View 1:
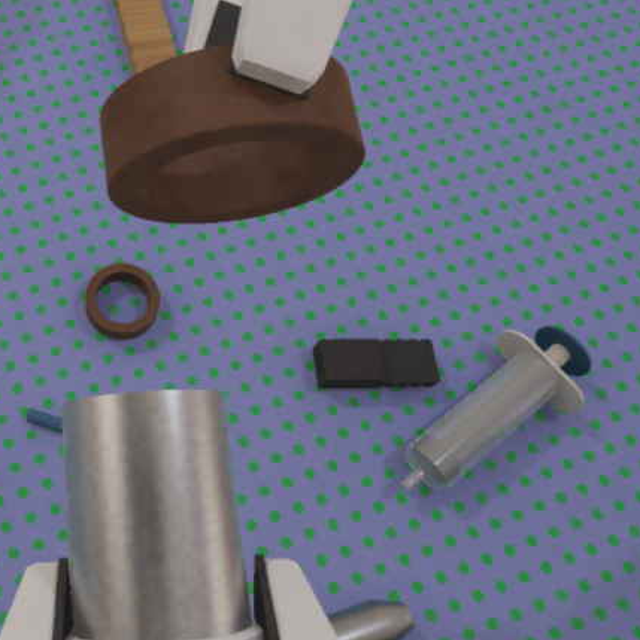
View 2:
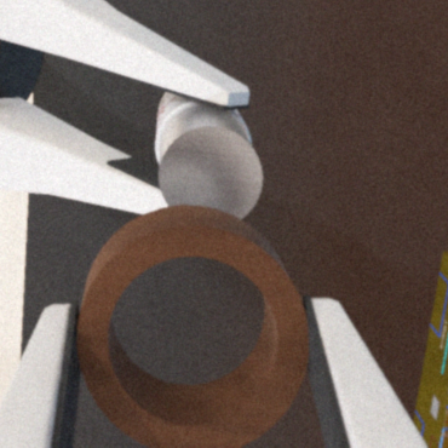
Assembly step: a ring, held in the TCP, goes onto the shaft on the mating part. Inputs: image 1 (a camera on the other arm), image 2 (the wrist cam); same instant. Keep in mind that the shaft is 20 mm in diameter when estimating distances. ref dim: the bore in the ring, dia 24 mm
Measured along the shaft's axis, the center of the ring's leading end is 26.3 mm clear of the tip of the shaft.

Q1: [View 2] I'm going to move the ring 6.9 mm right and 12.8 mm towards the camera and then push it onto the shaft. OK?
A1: Not yet. Tilt the ring's tail end 2.3 degrees left, pivoting on its leading end. Then make that move, and push it straight on.
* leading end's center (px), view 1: [234, 180]
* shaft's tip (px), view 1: [142, 400]
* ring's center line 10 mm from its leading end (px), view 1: [222, 111]
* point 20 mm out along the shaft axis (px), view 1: [128, 243]
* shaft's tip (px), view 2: [210, 177]
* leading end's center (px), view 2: [187, 308]
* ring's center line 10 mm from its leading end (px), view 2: [192, 339]
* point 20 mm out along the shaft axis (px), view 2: [217, 210]
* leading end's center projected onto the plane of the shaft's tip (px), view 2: [183, 246]
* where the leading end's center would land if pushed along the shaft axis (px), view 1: [262, 389]
